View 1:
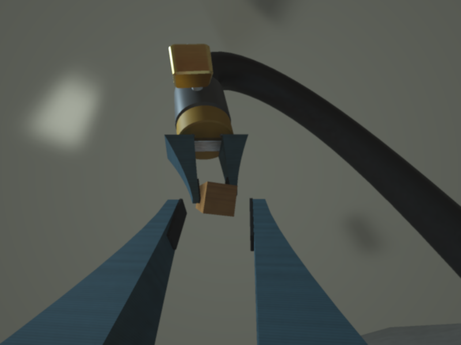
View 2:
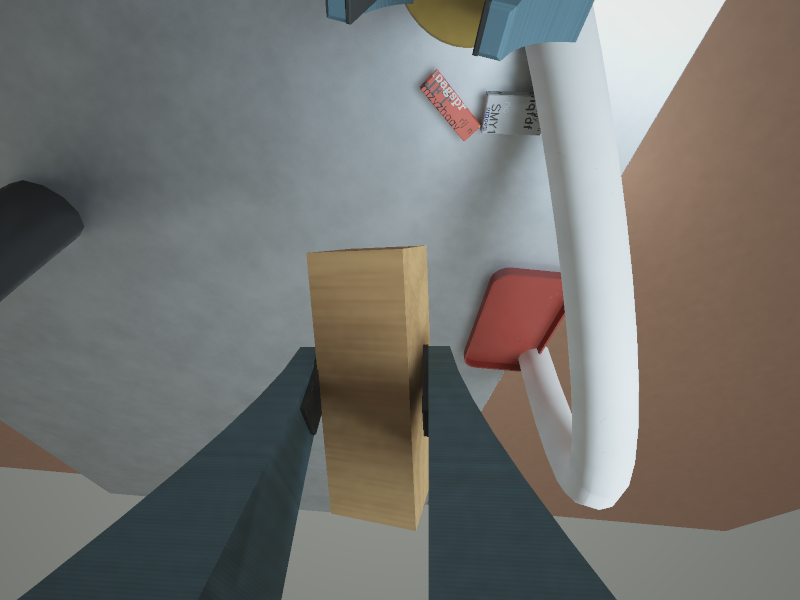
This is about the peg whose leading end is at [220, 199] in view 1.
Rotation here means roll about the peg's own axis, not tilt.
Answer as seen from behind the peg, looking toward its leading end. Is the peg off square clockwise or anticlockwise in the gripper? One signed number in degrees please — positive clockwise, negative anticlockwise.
-11.7
